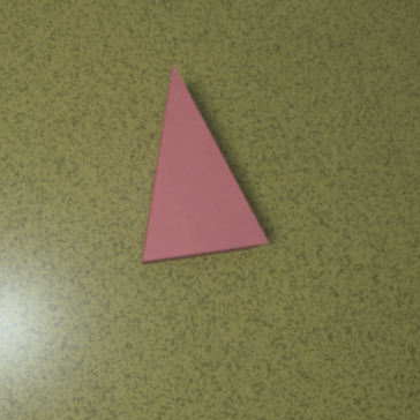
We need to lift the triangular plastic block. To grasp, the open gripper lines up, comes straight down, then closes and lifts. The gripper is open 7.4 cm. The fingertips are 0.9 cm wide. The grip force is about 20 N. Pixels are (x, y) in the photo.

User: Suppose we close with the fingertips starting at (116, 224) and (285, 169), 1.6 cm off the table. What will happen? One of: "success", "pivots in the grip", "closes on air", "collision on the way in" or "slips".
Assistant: success
